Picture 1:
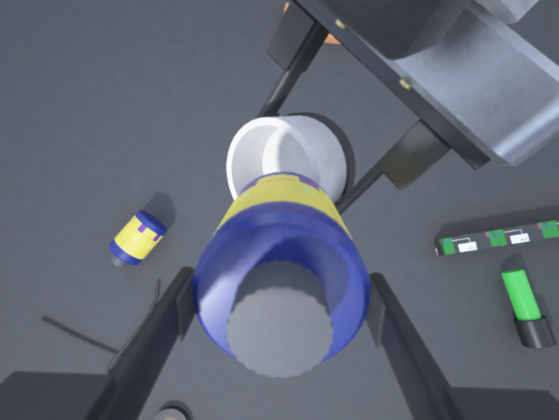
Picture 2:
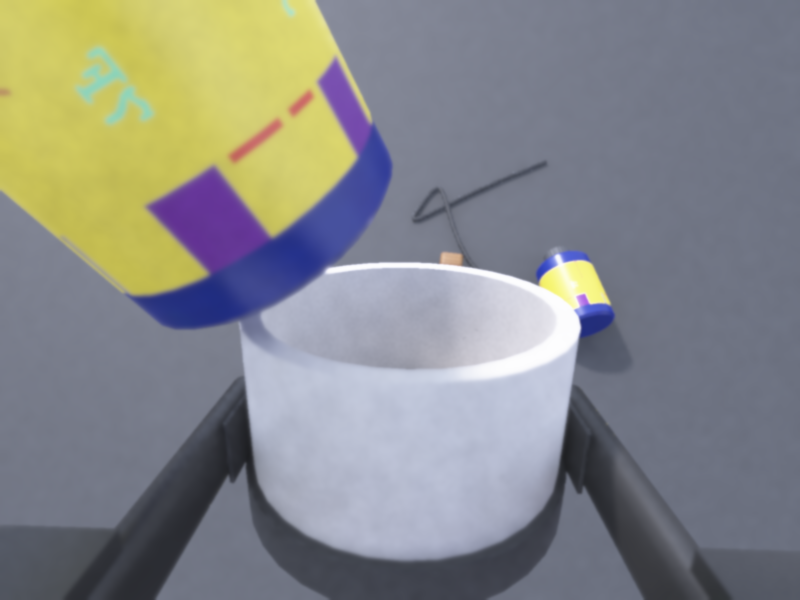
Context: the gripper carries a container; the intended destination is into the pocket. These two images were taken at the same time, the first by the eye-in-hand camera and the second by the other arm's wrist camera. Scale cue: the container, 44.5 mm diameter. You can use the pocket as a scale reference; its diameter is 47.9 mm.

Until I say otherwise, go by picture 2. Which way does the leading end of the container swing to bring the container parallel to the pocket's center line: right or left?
left
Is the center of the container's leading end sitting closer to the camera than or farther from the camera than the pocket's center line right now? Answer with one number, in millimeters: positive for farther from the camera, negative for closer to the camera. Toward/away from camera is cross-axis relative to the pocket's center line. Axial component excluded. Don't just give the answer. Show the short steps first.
Picture 2: leading end at (274, 230), pocket at (408, 303)
Picture 1: leading end at (282, 222), pocket at (268, 177)
Let g be the gap along the axis, d the offset away from picture 2's camera, and s the offset to the right in picture 2
s ≈ -21.8 mm
In picture 2 it looks 11.4 mm out along the axis: 0.94 g + 0.33 d + 0.05 s = 11.4
In picture 1 it looks 19.8 mm across the axis (down is positive): 0.63 d - 0.78 s = 19.8
Solving: g = 11.7 mm, d = 4.4 mm
Answer: 4.4
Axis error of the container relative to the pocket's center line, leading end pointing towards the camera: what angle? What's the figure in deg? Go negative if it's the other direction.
-21
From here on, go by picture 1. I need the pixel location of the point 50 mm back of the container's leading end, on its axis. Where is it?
(281, 281)
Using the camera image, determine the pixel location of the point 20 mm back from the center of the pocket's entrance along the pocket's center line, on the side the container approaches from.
(239, 186)
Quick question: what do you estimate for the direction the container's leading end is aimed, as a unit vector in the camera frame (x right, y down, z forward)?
[0.02, -0.28, 0.96]
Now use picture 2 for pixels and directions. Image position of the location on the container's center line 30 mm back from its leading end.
(130, 44)
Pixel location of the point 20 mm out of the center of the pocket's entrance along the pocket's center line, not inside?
(411, 180)
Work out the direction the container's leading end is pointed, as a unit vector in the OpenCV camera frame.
[0.41, 0.66, 0.63]
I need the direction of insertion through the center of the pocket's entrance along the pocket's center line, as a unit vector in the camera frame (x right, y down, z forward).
[-0.02, 0.95, 0.32]
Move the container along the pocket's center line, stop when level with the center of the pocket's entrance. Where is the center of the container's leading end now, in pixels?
(279, 297)
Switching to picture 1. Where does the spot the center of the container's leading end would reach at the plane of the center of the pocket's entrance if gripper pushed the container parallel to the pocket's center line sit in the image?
(297, 215)
